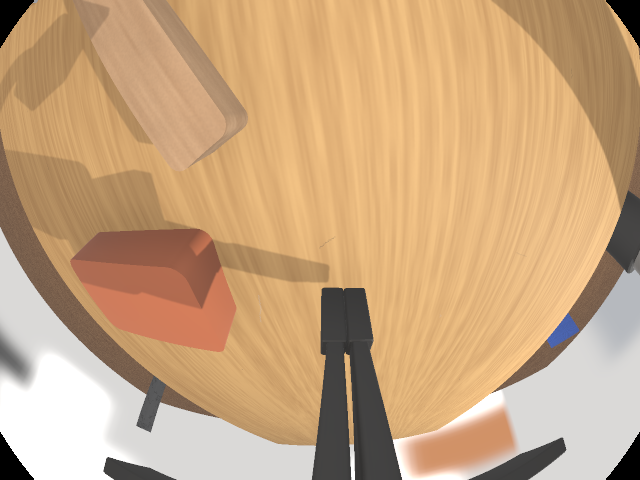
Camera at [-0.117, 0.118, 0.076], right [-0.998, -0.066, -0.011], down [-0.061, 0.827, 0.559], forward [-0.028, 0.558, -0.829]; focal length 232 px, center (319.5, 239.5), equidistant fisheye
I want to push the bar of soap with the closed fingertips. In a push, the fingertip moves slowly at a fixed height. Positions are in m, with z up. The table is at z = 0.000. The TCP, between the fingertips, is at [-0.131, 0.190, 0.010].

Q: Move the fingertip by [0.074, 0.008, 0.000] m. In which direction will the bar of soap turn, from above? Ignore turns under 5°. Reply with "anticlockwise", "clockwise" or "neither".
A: neither
